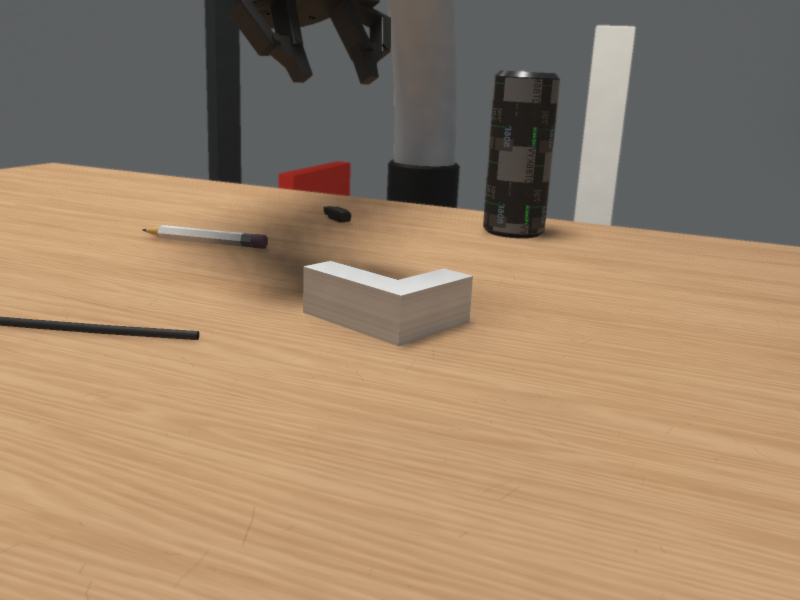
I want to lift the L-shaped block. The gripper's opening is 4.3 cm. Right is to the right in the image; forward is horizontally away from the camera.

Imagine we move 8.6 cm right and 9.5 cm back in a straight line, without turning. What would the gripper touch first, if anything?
Nothing
